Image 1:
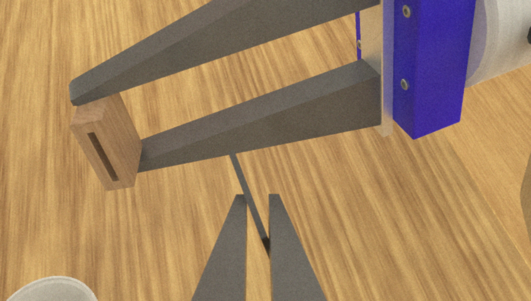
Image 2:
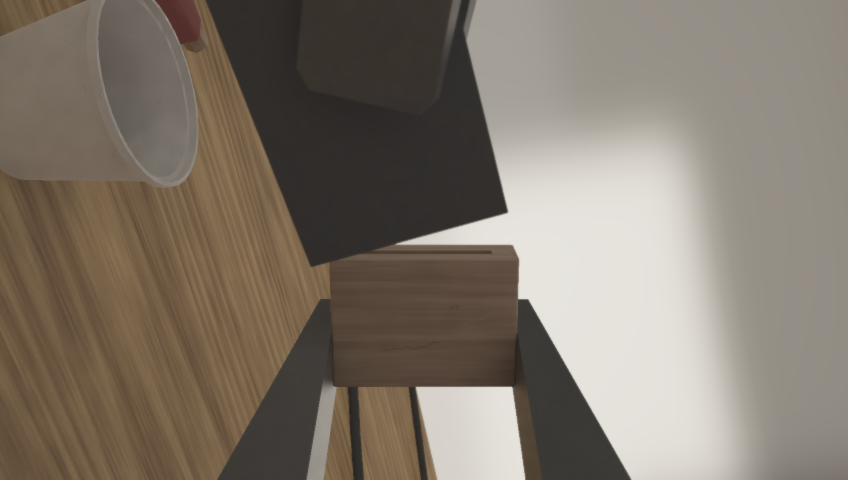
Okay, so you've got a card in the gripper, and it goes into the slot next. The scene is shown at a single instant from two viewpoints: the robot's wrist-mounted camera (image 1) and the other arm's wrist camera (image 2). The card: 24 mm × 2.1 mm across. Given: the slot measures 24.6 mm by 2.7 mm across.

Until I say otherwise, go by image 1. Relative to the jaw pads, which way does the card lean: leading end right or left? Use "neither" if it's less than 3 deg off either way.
left
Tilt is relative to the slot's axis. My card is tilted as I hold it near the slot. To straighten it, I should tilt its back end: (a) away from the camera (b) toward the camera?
b
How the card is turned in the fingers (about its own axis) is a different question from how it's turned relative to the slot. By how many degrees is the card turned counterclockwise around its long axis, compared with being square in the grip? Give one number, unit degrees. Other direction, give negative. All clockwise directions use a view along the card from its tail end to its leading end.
9.3
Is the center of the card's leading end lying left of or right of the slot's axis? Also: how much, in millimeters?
right, 46.2 mm
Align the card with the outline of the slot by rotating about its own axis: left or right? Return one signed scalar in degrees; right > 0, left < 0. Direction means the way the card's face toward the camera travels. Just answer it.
2.1
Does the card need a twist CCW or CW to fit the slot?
It needs a 2.1° twist CW.
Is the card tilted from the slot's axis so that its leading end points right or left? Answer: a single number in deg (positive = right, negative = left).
-19.0
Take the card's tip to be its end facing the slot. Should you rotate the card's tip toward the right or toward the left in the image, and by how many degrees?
Toward the right, 19.0°
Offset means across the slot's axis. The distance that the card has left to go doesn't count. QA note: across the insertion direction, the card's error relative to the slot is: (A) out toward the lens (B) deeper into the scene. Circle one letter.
A
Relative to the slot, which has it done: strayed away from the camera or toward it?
toward
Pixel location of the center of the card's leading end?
(237, 168)
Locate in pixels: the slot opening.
(103, 157)
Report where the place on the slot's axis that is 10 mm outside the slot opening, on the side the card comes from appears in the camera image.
(98, 177)
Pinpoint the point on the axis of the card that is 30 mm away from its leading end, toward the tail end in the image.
(267, 246)
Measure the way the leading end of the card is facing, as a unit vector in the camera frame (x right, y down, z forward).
[-0.34, -0.78, 0.53]
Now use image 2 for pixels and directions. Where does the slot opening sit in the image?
(424, 252)
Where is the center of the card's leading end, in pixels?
(408, 237)
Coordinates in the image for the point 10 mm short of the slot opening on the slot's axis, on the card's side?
(424, 198)
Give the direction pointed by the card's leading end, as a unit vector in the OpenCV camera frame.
[0.26, 0.85, 0.46]
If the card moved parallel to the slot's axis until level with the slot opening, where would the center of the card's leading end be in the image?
(409, 353)
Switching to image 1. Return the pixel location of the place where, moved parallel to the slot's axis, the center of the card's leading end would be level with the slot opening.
(237, 140)
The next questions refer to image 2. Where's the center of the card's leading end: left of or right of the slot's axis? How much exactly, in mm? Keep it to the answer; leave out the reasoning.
left, 2.2 mm
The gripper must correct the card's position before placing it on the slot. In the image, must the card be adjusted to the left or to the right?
To the right
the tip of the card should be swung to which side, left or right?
left
